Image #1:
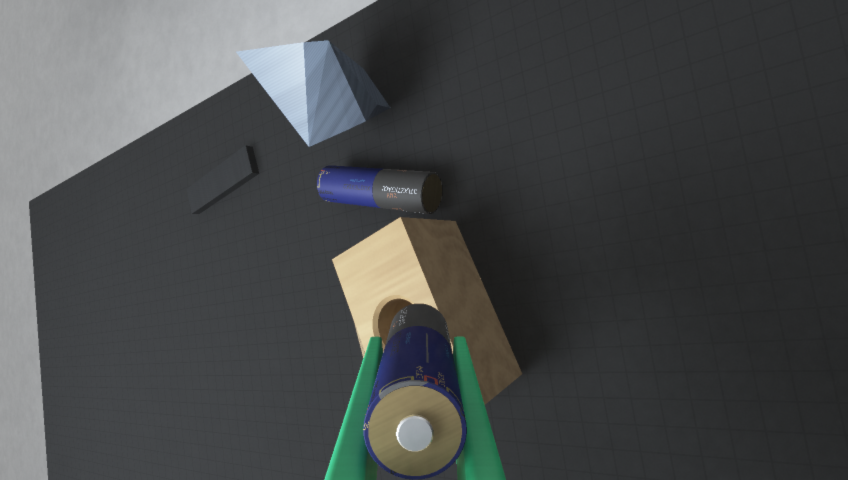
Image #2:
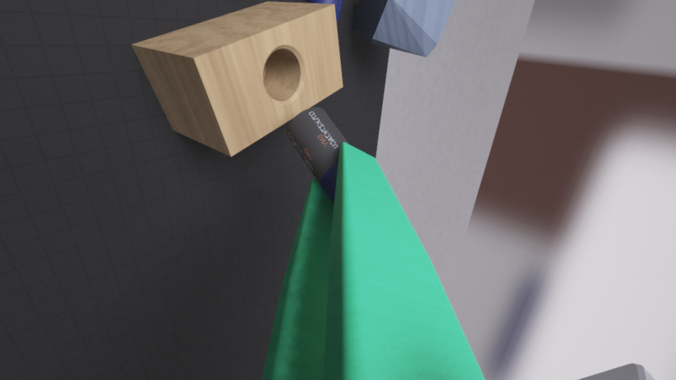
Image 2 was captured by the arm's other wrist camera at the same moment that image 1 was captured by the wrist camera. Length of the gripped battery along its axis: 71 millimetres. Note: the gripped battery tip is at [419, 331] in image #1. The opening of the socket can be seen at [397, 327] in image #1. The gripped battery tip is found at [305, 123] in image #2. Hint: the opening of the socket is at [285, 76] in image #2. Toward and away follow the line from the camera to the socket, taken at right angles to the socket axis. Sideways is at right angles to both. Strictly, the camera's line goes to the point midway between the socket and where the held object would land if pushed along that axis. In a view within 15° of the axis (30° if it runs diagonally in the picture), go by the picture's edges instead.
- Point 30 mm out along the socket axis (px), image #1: [349, 342]
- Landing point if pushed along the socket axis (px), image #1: [437, 324]
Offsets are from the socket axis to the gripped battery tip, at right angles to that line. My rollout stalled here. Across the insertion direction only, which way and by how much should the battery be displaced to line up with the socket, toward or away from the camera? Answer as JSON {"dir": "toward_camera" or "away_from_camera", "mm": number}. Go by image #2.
{"dir": "toward_camera", "mm": 5}
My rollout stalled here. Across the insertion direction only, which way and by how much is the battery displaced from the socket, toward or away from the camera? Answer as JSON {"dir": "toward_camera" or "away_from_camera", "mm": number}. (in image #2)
{"dir": "away_from_camera", "mm": 5}
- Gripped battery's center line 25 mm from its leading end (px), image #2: [334, 163]
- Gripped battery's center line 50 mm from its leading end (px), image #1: [416, 389]
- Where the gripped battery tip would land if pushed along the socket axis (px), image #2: [285, 117]
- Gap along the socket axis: 14 mm
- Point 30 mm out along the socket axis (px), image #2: [335, 86]
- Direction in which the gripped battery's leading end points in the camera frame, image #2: [-0.53, -0.78, 0.34]
